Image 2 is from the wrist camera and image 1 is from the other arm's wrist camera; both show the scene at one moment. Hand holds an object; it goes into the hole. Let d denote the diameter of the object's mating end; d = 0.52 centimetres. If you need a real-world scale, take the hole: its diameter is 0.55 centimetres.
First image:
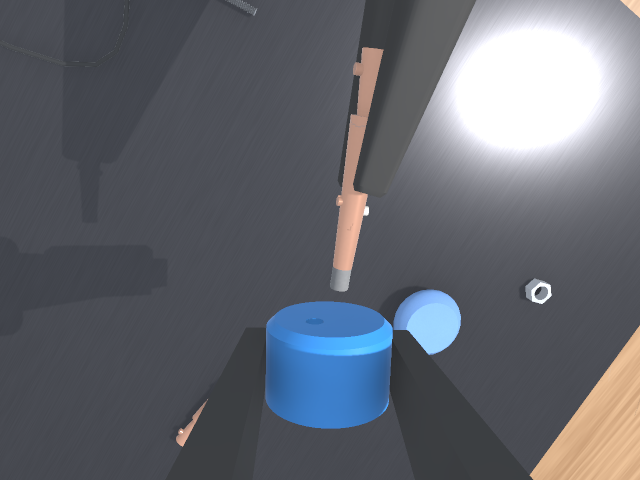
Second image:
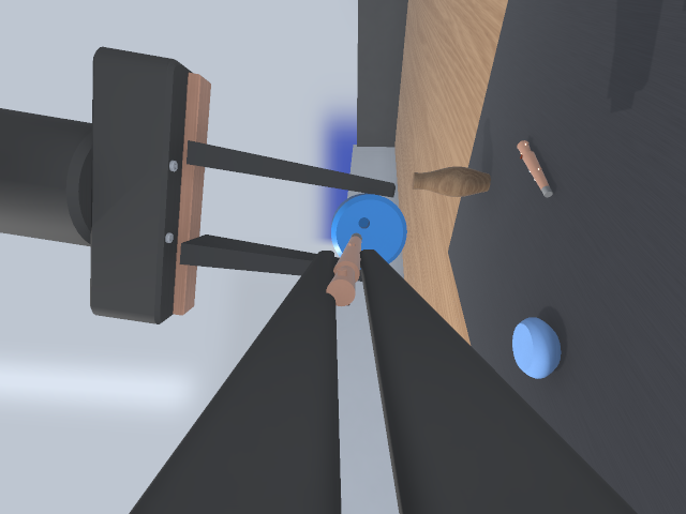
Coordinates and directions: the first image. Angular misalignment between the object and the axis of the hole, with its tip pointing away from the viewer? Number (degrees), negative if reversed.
7
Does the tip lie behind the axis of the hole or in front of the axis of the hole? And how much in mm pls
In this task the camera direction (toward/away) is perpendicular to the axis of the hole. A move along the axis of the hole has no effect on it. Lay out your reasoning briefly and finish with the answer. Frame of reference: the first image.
Tip at (338, 287), hole at (314, 321)
Gap along the axis ≈ 11.1 mm
Pushed straight in, it lands at (337, 325)
Its miss has a component of 3.7 px toward the viewer
Scale that way ≈ 1.17 px/mm
Offset = 3.7 / 1.17 = 3.2 mm
Answer: In front, 3.2 mm
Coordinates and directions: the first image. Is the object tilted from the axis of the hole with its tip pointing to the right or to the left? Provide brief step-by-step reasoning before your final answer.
Tip at (338, 287)
50 mm back along its center line: (369, 107)
If it were straight, that would be at (345, 105)
The difference has a component of 22.9 px to the right
At about 3.84 px/mm, that's 22.9 / 3.84 = 6.0 mm
Its back end leans asin(6.0 / 50) = 7° that way, so its tip points to the left
Answer: Left
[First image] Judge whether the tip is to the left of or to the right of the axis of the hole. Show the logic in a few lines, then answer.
Tip at (338, 287), hole at (314, 321)
Gap along the axis ≈ 11.1 mm
Pushed straight in, it lands at (337, 325)
Its miss has a component of 23.0 px to the right
Scale that way ≈ 3.46 px/mm
Offset = 23.0 / 3.46 = 6.6 mm
Answer: Right
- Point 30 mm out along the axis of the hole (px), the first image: (317, 219)
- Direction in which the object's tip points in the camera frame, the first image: [-0.15, 0.95, 0.27]
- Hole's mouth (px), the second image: (364, 223)
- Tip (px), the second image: (356, 238)
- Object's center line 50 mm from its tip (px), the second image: (345, 276)
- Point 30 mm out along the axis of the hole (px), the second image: (371, 231)
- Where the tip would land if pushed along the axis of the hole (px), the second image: (354, 235)
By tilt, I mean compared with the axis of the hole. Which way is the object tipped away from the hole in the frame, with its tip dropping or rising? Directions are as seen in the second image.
rising
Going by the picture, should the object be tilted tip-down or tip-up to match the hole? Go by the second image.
tip-down
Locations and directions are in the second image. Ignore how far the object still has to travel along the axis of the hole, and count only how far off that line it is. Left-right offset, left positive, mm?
4.5 mm
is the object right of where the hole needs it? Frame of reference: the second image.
no
